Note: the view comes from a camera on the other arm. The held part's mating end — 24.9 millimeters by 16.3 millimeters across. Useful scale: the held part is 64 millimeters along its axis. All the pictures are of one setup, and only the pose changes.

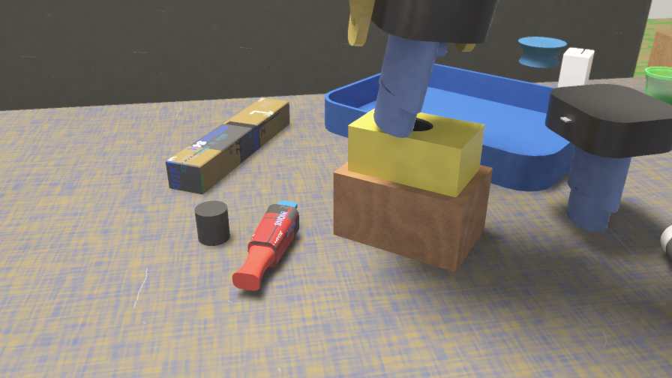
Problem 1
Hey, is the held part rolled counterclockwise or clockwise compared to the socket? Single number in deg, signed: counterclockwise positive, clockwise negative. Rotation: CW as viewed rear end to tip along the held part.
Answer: -42
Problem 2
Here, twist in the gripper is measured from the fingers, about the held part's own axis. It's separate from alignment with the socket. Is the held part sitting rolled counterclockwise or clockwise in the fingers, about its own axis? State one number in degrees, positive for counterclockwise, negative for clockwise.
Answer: 0
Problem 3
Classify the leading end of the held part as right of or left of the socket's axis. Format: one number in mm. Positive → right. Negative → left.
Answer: -5.4
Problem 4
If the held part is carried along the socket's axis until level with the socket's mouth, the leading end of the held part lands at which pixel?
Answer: [392, 129]

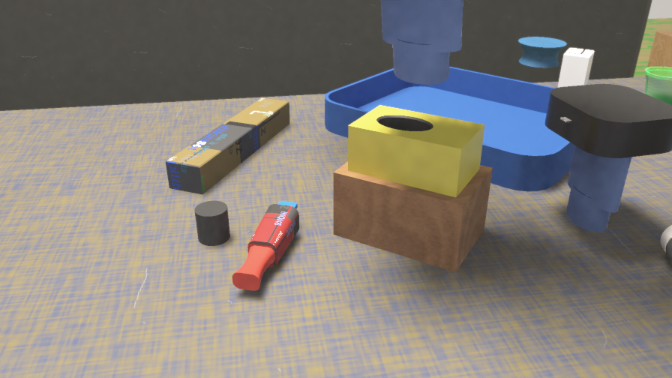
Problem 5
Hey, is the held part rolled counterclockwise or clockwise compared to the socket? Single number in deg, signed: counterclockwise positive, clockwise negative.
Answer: -5
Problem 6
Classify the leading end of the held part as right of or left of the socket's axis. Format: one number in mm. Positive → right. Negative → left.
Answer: +5.8
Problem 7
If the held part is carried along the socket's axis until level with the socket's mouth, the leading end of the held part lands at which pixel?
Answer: [417, 127]

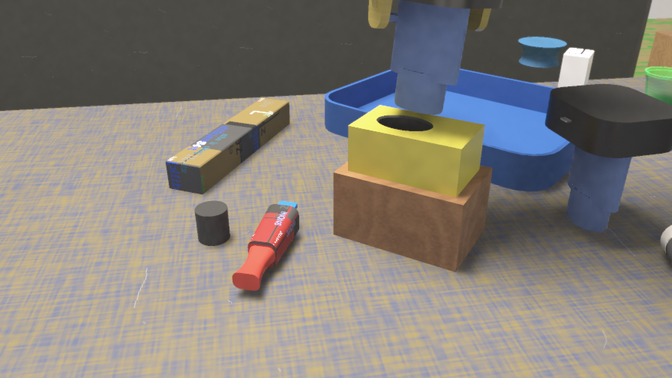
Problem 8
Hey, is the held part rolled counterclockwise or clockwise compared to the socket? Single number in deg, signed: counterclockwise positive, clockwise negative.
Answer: -13
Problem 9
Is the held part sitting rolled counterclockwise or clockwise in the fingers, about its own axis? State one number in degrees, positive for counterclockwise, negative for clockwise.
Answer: +19
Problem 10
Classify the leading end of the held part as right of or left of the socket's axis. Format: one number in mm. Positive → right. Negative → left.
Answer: +5.5
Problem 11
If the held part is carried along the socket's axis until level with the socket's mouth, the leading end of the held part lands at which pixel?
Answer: [416, 117]

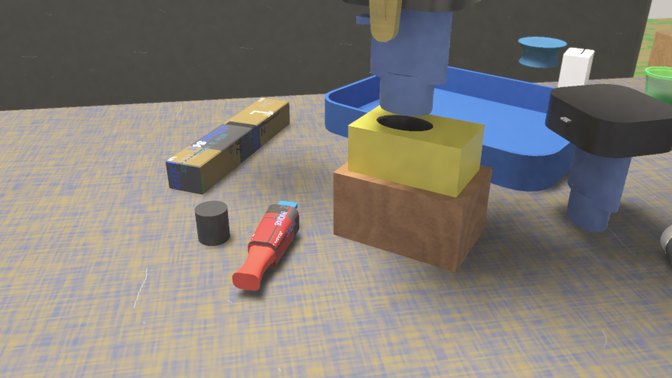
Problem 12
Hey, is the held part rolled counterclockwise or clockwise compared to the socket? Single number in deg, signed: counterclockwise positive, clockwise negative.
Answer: 0
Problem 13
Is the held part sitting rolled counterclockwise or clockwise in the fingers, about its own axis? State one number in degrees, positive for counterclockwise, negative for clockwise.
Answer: 0
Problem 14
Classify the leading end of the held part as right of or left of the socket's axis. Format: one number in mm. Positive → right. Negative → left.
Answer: 0.0
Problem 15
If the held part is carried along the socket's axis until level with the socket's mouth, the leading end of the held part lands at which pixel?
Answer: [404, 122]

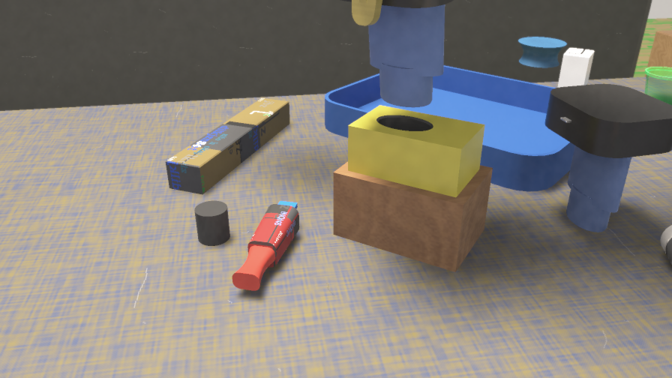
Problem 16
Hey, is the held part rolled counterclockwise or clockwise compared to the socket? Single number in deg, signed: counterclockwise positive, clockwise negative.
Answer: -7
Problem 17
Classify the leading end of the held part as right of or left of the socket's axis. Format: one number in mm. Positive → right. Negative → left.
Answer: 0.0
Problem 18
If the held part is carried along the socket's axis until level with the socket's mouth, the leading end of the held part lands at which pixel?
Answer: [404, 122]

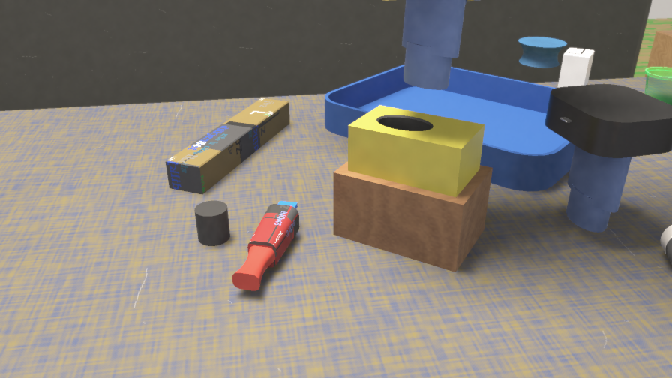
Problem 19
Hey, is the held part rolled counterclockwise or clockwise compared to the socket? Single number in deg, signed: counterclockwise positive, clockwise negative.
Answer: -31
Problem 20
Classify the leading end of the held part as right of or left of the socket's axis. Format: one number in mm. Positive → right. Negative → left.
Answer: +8.0
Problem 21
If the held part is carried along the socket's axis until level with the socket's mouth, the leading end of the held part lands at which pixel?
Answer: [422, 121]

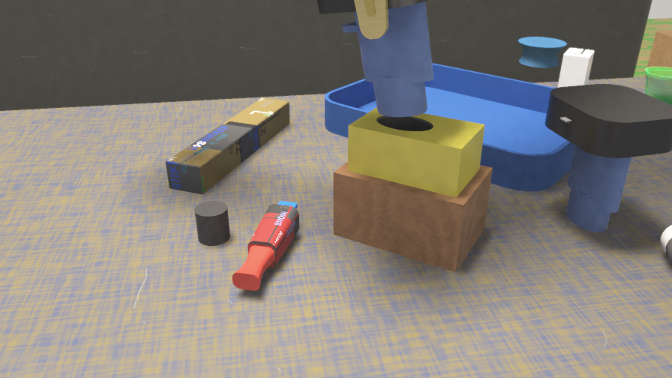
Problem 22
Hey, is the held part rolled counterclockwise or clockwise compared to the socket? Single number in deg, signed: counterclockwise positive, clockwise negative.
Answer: -11
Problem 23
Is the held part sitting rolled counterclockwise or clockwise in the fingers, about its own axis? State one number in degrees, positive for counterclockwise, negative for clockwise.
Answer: -26
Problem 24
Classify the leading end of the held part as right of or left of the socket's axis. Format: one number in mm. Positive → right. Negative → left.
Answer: -1.3
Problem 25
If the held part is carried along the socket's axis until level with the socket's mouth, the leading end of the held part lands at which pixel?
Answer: [401, 126]

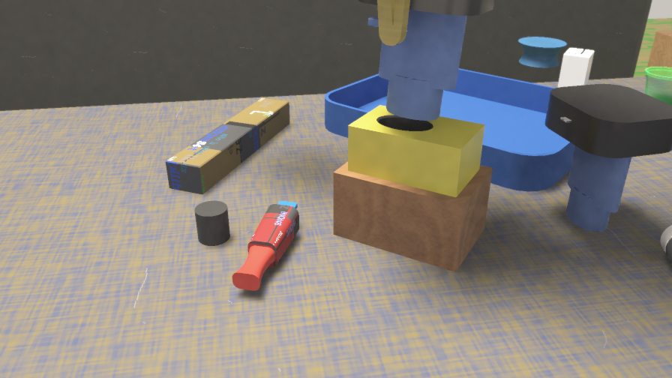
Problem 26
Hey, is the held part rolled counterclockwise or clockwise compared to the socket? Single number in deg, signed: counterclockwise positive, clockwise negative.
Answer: +3
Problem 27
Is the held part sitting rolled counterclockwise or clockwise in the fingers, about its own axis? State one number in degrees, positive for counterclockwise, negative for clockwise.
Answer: +9
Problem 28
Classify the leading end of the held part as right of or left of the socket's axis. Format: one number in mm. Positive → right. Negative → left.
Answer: +3.2
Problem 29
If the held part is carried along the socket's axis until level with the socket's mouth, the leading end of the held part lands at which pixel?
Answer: [411, 123]
